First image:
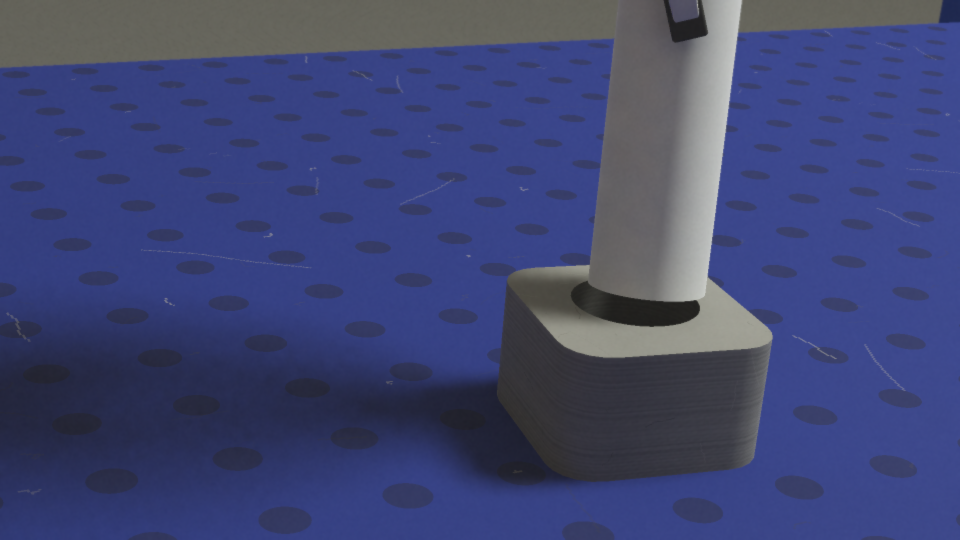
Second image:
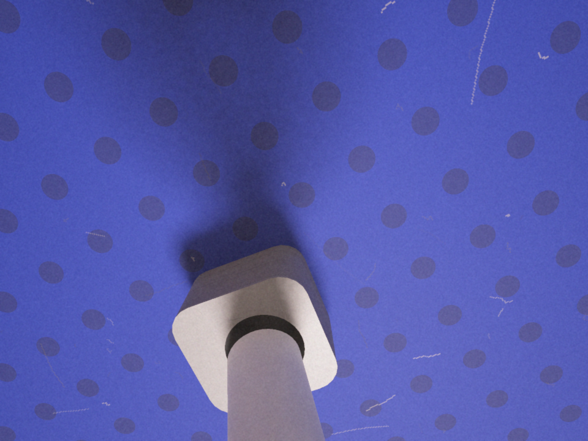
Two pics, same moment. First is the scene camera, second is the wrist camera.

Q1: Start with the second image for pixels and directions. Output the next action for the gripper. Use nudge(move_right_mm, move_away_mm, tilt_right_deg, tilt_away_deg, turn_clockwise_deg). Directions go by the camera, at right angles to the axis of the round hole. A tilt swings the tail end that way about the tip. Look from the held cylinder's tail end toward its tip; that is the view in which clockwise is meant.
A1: nudge(-0.3, -2.5, -9, 1, 0)
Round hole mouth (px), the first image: (635, 300)
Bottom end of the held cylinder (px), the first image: (646, 287)
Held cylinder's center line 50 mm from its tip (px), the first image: (667, 102)
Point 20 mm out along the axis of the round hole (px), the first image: (643, 231)
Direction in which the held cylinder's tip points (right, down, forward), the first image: [-0.09, 0.98, 0.20]
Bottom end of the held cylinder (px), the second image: (264, 360)
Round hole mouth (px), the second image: (264, 349)
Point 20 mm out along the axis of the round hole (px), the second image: (261, 382)
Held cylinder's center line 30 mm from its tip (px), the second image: (272, 415)
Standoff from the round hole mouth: 4.1 mm
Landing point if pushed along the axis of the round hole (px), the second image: (265, 354)
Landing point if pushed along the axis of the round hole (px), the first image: (644, 301)
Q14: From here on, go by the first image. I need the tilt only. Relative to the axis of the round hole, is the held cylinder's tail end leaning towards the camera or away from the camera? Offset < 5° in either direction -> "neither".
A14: Away
